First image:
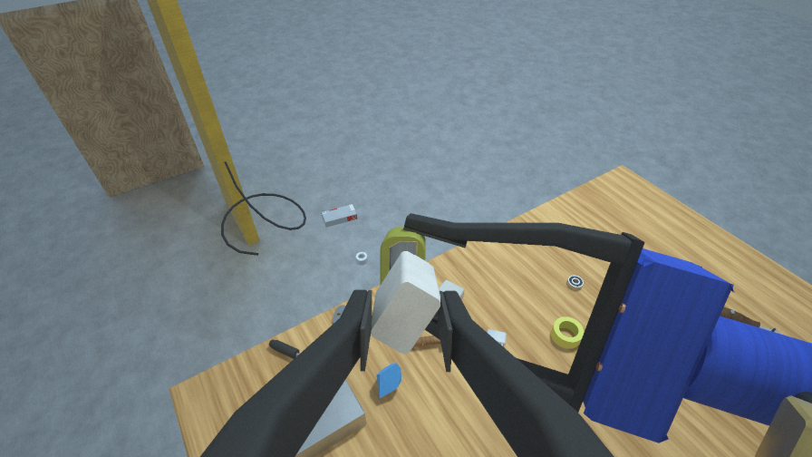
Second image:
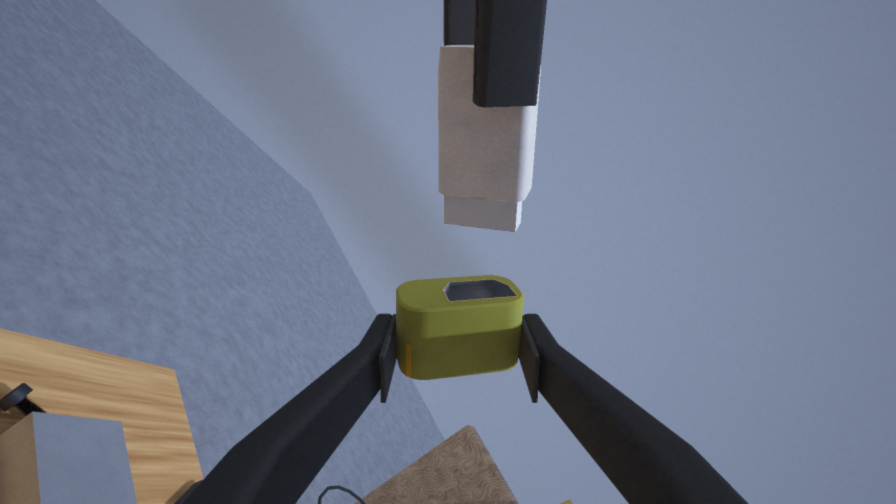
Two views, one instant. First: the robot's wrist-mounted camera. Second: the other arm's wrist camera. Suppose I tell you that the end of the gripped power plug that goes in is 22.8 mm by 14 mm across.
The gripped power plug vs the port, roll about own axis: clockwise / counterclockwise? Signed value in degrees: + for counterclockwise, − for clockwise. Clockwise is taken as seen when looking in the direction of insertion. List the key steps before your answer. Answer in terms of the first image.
Across its tip, its midline runs from [392, 268] to [416, 282]
Matched to the port, that would run from [390, 275] to [419, 275]
So it's rolled about 31° clockwise
Answer: -31
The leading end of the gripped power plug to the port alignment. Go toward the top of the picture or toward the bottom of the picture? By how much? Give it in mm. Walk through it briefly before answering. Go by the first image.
Tip at [404, 275], port at [402, 262]
Gap along the axis ≈ 25.5 mm
Pushed straight in, it lands at [407, 262]
Its miss has a component of 0.4 px toward the top of the picture
Scale that way ≈ 1.8 px/mm
Offset = 0.4 / 1.8 = 0.2 mm
Answer: down, 0.2 mm
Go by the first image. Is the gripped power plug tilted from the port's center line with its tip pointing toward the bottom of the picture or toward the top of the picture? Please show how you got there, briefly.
Tip at [404, 275]
50 mm back along its center line: [405, 316]
If it were straight, that would be at [397, 311]
The difference has a component of 5.2 px toward the bottom of the picture
At about 2.53 px/mm, that's 5.2 / 2.53 = 2.1 mm
Its back end leans asin(2.1 / 50) = 2° that way, so its tip points toward the top of the picture
Answer: up
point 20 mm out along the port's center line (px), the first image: [400, 272]
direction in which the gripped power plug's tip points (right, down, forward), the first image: [-0.02, -0.22, 0.98]
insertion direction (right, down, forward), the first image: [0.04, -0.18, 0.98]
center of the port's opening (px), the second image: [477, 289]
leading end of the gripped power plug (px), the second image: [484, 220]
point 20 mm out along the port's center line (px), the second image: [480, 234]
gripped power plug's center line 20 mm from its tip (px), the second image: [486, 159]
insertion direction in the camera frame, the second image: [-0.03, 0.93, 0.36]
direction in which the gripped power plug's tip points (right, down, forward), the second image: [-0.01, 0.91, 0.42]
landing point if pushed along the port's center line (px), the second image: [480, 292]
